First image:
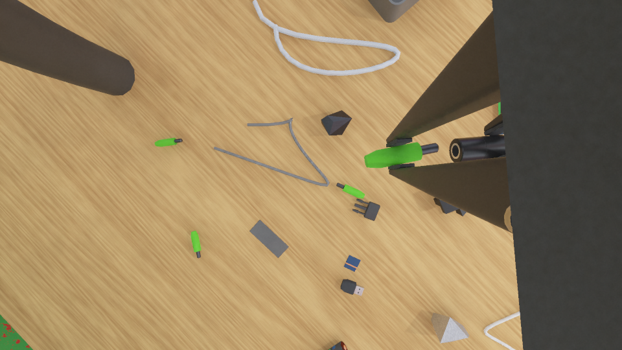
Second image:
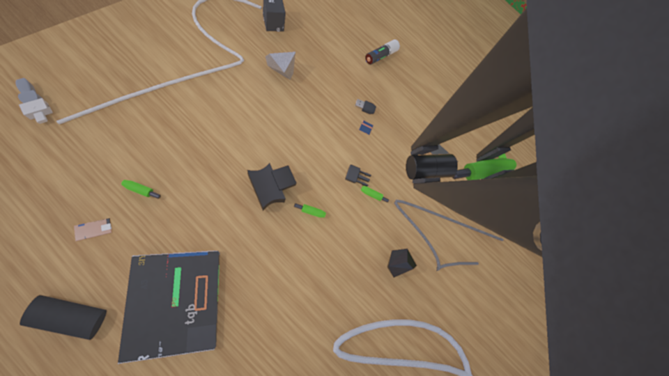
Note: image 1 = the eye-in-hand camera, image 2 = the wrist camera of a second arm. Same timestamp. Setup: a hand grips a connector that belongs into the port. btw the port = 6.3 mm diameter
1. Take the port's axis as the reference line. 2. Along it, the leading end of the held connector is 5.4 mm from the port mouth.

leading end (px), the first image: x=437, y=147
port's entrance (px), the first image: x=455, y=151
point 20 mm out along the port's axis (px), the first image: x=417, y=154
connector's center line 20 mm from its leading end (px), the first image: x=402, y=154
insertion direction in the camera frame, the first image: [1.00, -0.08, -0.01]
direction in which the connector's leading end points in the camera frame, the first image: [0.98, -0.20, -0.01]
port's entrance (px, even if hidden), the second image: x=451, y=165
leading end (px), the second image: x=452, y=175
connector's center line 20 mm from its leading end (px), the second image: x=482, y=169
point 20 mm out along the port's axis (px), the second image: x=483, y=164
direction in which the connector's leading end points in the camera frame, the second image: [-0.97, 0.17, -0.19]
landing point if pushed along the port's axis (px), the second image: x=444, y=175
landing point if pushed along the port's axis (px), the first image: x=446, y=146

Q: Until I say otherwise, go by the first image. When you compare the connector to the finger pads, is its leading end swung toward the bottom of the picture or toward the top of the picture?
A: up

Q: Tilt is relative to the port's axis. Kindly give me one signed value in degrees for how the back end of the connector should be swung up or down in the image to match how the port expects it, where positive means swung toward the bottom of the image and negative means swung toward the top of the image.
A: -7°

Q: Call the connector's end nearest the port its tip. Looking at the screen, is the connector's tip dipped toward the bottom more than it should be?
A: No

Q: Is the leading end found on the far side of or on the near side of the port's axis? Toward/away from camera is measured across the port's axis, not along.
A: far side

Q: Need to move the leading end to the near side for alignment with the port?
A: yes

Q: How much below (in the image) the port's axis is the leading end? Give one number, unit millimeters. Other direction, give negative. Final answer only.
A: -2.8

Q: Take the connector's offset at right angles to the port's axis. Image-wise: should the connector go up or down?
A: Down

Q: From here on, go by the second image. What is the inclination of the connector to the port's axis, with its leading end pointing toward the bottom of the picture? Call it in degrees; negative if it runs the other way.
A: 7
